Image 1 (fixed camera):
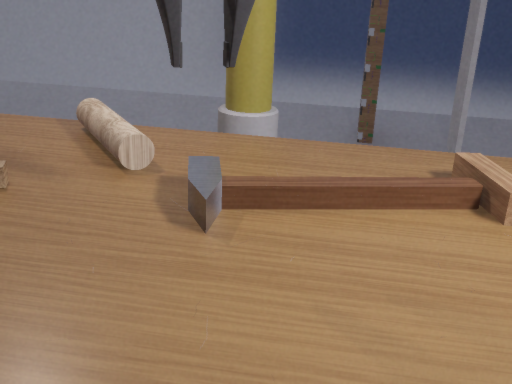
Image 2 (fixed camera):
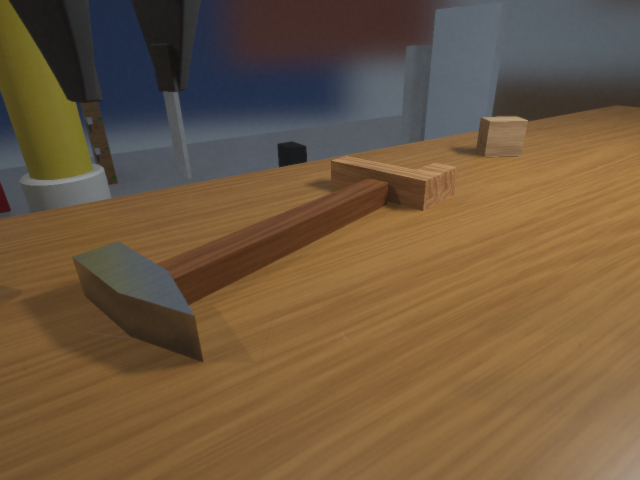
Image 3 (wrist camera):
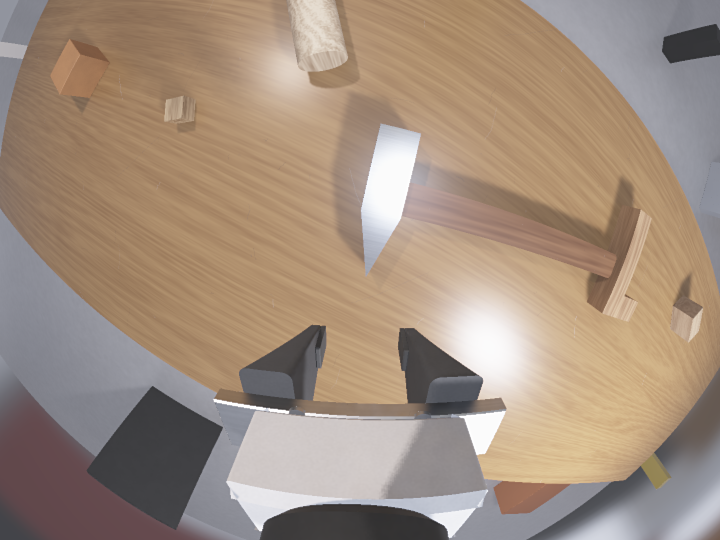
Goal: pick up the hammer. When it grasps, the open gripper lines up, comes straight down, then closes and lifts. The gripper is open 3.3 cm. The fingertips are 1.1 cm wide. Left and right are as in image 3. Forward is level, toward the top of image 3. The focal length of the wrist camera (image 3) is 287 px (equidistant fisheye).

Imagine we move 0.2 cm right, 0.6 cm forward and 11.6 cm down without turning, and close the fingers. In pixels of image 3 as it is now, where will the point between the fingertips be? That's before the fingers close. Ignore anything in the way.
(367, 253)

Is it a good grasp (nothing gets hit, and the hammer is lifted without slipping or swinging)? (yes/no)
no

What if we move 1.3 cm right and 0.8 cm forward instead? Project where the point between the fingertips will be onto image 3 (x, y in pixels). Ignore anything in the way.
(390, 320)

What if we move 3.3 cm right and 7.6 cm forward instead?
(448, 164)

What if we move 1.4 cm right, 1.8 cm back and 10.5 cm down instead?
(381, 285)

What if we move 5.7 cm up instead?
(359, 436)

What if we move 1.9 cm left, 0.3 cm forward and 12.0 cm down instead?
(342, 255)

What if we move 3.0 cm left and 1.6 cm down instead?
(303, 317)

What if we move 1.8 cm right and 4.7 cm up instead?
(417, 412)
